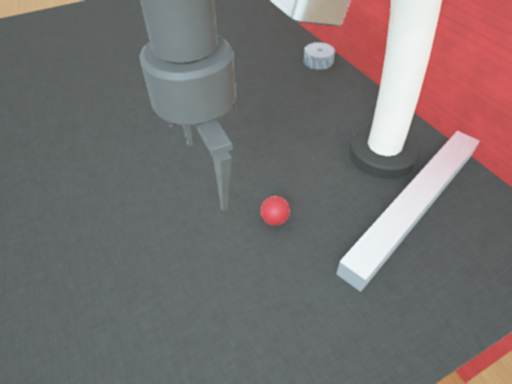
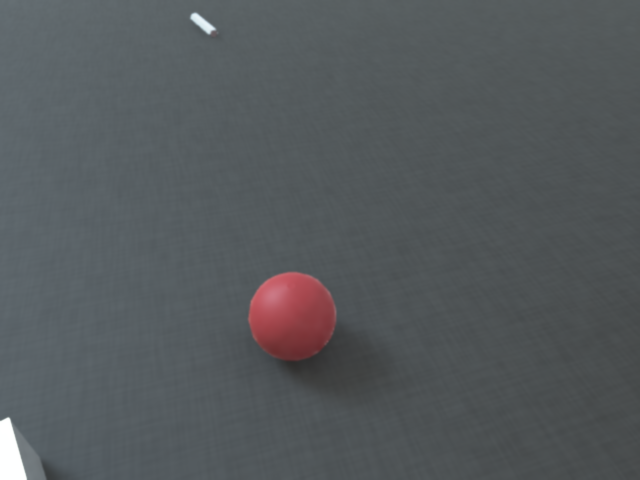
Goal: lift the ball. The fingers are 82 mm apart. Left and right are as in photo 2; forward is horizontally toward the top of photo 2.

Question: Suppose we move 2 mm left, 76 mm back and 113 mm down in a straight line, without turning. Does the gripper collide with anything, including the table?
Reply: Yes.
